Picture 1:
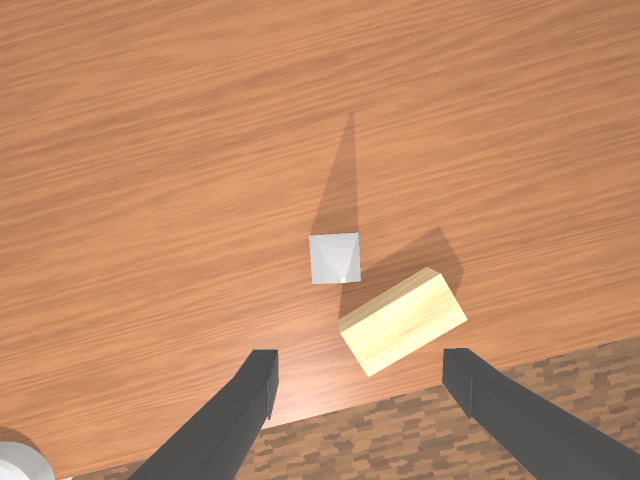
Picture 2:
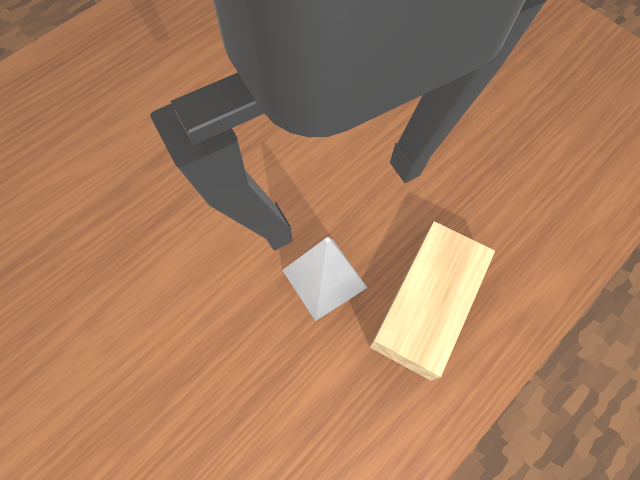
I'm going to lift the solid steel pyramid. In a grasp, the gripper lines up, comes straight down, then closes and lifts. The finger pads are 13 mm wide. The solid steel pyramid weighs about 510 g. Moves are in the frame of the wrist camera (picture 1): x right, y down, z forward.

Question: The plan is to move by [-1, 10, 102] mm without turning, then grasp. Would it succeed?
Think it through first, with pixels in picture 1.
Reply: Open fingertips: [298, 312] and [375, 312]
Their height above the table: 54 mm
Way in: clear.
Between the pads: nothing. They close 16 mm to the side of it.
Answer: No.
